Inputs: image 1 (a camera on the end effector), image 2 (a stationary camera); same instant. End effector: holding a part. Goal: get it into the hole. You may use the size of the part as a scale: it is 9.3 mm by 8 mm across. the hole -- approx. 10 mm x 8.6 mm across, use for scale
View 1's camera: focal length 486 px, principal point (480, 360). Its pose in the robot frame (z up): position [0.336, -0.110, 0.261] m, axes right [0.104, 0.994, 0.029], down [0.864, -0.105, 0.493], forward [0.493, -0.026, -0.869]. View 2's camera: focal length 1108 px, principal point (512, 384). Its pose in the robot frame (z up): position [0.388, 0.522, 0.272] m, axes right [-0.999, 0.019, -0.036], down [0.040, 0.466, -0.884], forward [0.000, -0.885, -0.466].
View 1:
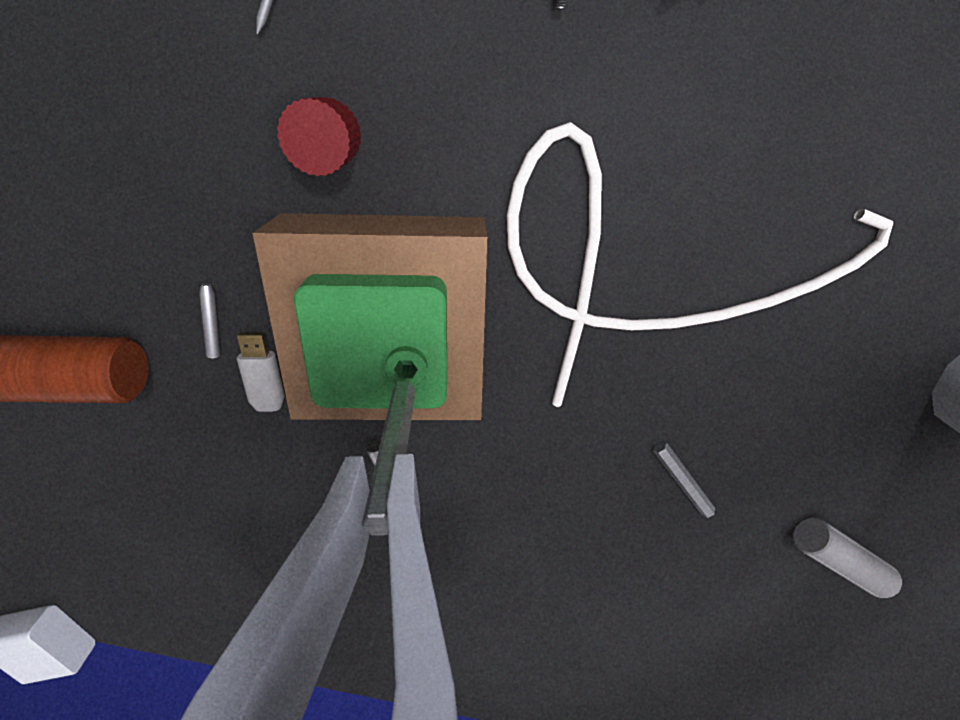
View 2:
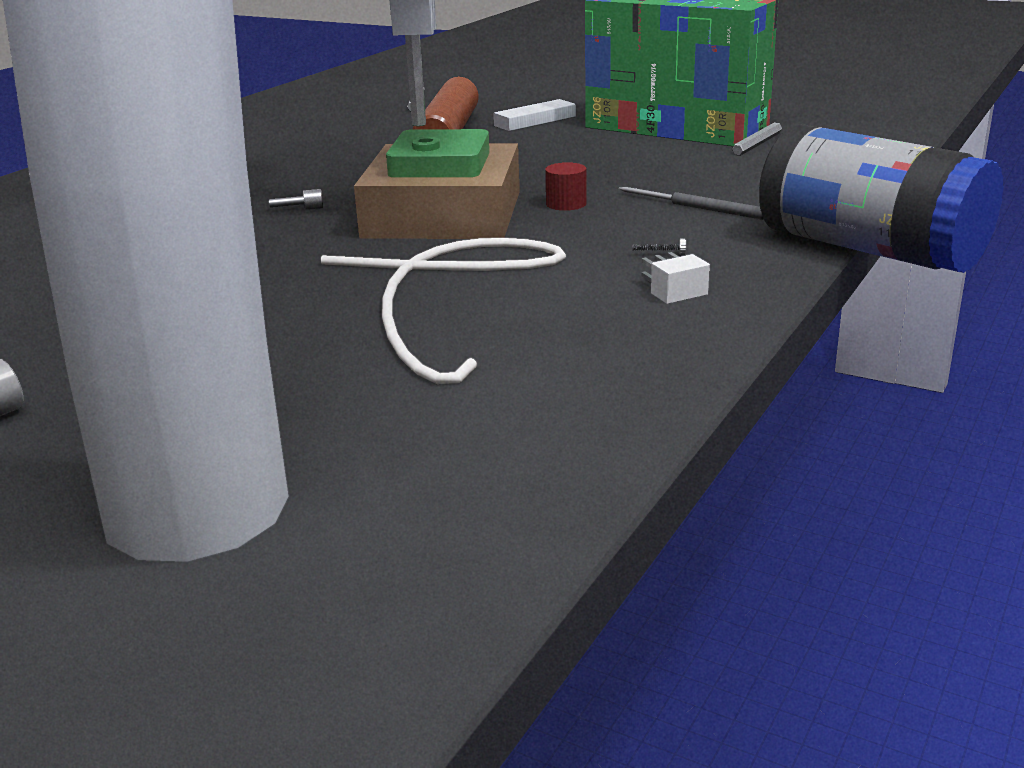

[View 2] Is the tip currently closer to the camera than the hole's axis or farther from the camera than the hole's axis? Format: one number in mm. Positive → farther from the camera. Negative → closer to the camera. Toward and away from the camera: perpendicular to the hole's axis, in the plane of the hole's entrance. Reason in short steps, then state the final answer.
View 2: tip at (419, 124), hole at (425, 140)
View 1: tip at (404, 389), hole at (405, 369)
Let g be the gap along the axis, d the offset away from view 2's camera, and s the offset to the right in view 2
s ≈ -3.3 mm
In view 2 it looks 9.4 mm out along the axis: 0.97 g + 0.26 d = 9.4
In view 1 it looks 1.0 mm across the axis (right is positive): -0.91 d - 0.41 s = 1.0
Solving: g = 9.6 mm, d = 0.4 mm
Final answer: 0.4

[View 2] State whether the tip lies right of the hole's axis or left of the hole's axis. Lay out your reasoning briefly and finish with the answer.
Tip at (419, 124), hole at (425, 140)
Gap along the axis ≈ 9.7 mm
Pushed straight in, it lands at (420, 140)
Its miss has a component of 5.4 px left
Scale that way ≈ 1.65 px/mm
Offset = 5.4 / 1.65 = 3.3 mm
Final answer: left
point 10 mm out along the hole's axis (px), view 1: (403, 382)
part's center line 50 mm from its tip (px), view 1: (387, 479)
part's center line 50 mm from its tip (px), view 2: (412, 39)
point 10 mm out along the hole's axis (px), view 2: (424, 124)
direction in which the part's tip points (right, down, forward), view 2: [0.04, 0.88, 0.47]
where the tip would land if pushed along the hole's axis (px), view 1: (406, 376)
